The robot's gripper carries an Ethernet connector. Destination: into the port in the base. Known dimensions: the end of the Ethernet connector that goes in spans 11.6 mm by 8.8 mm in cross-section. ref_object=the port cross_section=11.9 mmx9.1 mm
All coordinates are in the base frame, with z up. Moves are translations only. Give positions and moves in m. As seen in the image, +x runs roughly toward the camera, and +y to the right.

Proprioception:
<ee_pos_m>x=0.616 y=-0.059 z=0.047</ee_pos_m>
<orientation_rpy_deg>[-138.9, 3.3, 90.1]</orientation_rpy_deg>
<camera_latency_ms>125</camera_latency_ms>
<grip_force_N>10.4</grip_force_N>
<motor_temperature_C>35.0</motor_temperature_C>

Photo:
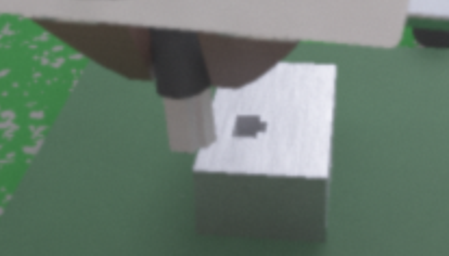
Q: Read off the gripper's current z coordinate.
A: 0.047 m
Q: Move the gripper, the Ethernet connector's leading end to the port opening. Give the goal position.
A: x=0.596 y=-0.048 z=0.040
